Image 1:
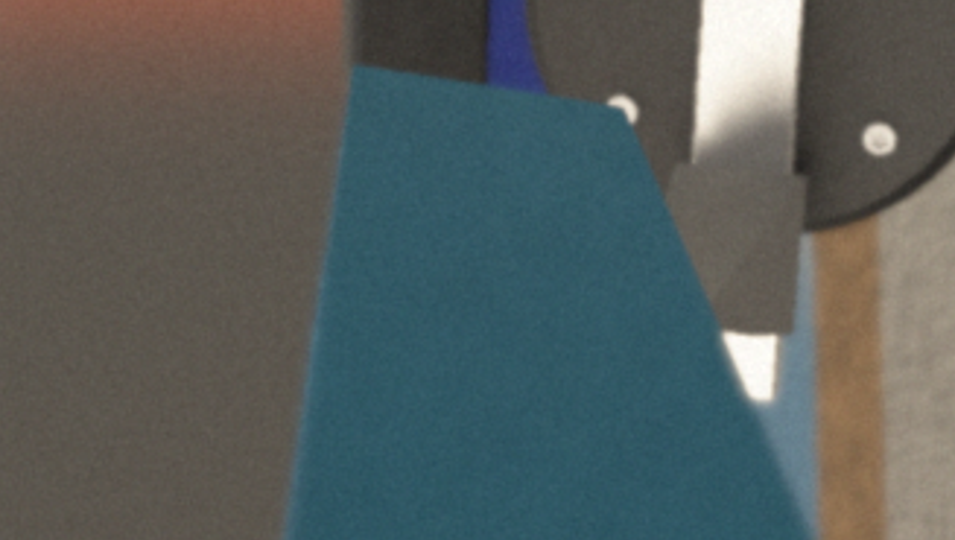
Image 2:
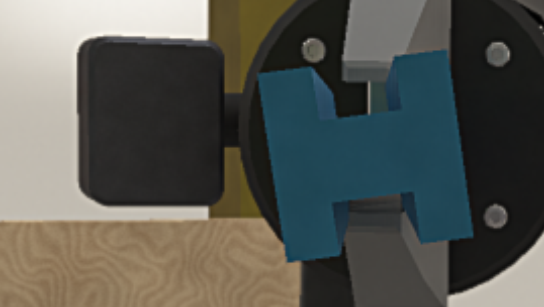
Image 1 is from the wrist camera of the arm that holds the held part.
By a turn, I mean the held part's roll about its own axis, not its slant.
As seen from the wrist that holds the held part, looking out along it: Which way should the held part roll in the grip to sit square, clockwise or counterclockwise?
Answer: counterclockwise
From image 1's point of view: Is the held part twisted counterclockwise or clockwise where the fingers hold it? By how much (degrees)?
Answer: clockwise, 8°
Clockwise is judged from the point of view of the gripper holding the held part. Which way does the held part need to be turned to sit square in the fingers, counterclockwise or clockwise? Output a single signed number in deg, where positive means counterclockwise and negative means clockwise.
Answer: 8
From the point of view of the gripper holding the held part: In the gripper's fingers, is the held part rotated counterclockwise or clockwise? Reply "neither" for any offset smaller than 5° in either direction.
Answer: clockwise
